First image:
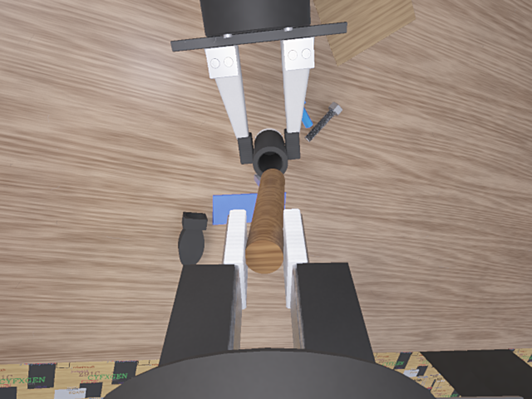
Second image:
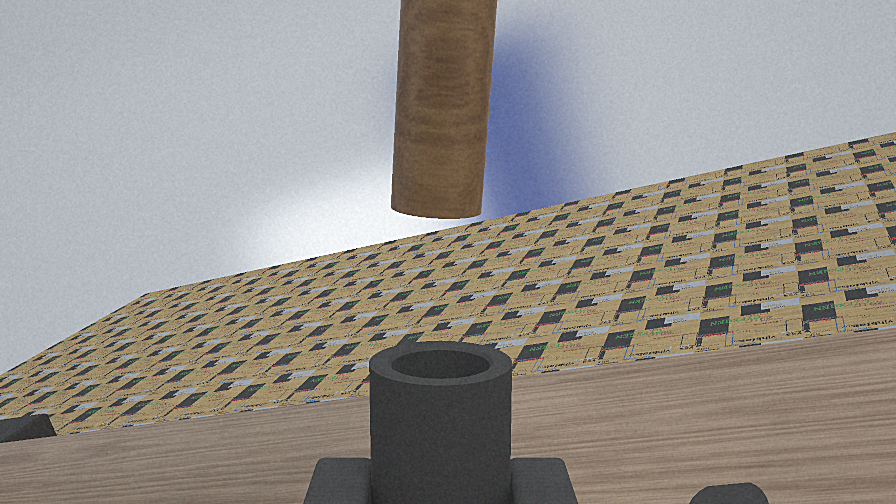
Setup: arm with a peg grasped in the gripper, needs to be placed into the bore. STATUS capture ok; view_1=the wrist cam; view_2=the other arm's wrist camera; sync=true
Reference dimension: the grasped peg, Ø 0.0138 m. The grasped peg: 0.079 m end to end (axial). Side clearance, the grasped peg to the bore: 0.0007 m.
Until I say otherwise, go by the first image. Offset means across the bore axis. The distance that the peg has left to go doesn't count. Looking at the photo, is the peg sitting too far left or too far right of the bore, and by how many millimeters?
Too far right, 0.7 mm
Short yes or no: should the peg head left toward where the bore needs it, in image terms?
Yes
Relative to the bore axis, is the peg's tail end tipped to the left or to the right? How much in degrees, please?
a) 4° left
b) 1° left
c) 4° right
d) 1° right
a
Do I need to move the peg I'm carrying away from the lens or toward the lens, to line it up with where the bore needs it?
I need to move it toward the lens.
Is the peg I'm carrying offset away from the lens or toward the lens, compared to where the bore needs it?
It's offset away from the lens.
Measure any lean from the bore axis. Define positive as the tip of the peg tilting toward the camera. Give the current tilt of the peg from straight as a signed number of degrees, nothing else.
-4
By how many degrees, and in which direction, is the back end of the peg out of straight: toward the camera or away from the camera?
4°, toward the camera
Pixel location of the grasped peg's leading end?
(272, 180)
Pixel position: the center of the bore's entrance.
(270, 163)
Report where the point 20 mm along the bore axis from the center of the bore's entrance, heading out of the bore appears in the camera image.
(271, 175)
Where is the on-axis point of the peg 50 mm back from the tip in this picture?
(268, 219)
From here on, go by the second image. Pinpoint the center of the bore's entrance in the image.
(440, 361)
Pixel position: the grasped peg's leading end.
(436, 209)
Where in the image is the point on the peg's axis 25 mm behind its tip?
(446, 39)
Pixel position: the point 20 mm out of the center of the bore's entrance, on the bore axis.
(440, 233)
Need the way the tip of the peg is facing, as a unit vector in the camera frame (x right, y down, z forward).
[-0.06, 0.97, 0.24]
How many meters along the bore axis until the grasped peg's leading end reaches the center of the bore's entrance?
0.0235 m
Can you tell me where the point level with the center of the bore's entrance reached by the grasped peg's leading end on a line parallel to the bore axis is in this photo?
(436, 358)
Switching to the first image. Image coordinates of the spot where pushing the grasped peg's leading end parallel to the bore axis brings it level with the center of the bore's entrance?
(271, 165)
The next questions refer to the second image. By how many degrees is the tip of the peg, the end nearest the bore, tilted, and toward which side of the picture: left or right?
4° to the left
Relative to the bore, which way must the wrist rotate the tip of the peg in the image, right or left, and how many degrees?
Right, 4 degrees
